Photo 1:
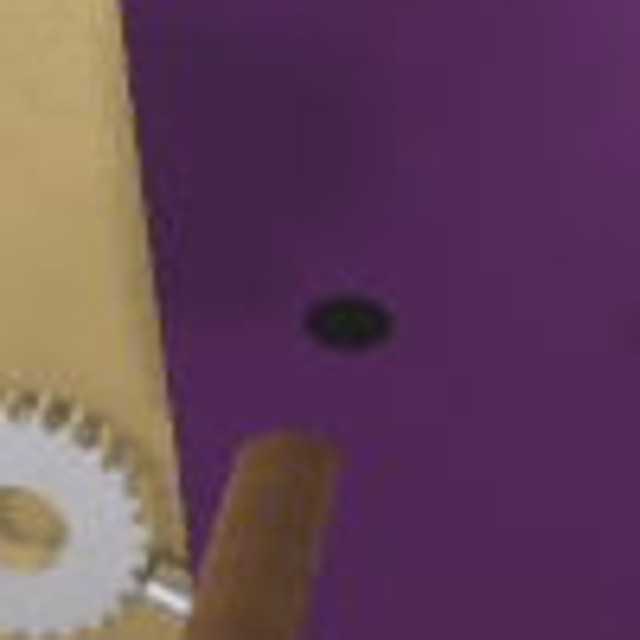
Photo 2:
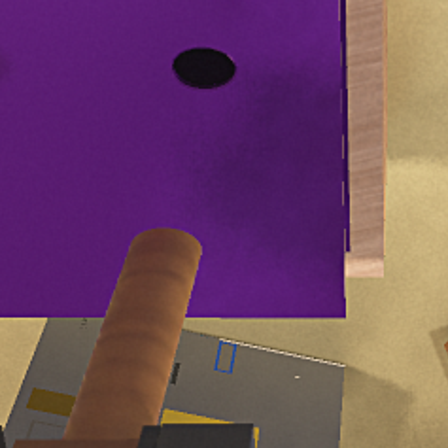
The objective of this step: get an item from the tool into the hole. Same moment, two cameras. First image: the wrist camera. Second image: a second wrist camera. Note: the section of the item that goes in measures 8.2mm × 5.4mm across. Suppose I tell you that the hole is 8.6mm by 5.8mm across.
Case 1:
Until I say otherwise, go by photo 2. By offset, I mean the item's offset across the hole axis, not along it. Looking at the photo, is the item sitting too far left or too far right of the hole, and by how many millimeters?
Too far right, 1.8 mm

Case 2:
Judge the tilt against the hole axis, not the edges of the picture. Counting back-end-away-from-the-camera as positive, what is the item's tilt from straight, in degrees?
-2 degrees

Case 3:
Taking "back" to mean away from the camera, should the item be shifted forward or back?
forward
